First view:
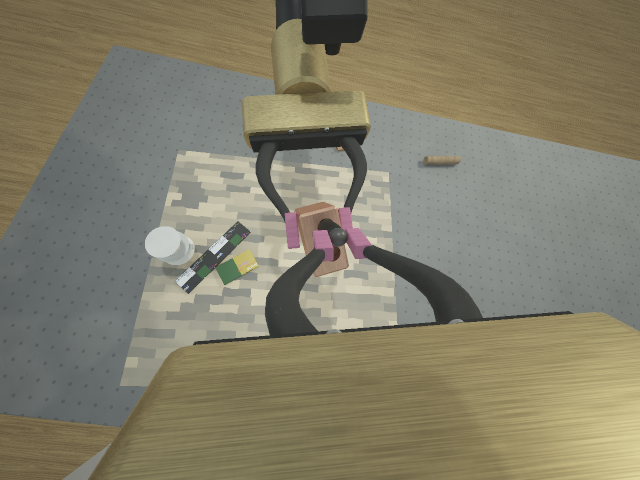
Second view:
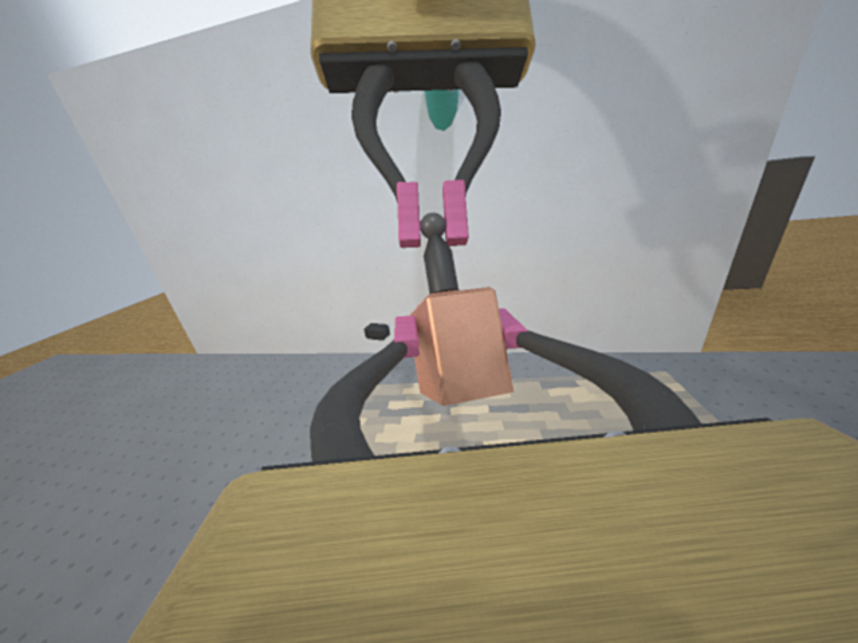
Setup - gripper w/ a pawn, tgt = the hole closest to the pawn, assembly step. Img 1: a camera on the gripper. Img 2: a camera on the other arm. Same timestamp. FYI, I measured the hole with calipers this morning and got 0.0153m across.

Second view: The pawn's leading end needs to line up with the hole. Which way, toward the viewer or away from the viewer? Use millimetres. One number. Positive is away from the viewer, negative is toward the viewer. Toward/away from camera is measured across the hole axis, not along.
0.0
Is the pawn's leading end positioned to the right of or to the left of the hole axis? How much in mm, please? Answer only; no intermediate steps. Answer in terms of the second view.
0.1 mm right
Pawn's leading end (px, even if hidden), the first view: (326, 227)
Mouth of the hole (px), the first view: (326, 227)
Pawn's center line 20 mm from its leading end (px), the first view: (332, 232)
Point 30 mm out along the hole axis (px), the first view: (335, 235)
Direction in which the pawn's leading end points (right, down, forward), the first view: [-0.18, -0.27, 0.95]
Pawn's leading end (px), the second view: (444, 293)
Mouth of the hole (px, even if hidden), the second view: (444, 297)
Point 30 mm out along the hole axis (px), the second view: (435, 238)
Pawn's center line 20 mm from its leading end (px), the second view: (437, 254)
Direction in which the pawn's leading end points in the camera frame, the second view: [0.16, 0.98, -0.08]
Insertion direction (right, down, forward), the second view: [0.16, 0.98, -0.07]
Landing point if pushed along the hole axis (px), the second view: (445, 297)
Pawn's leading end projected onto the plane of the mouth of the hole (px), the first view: (326, 227)
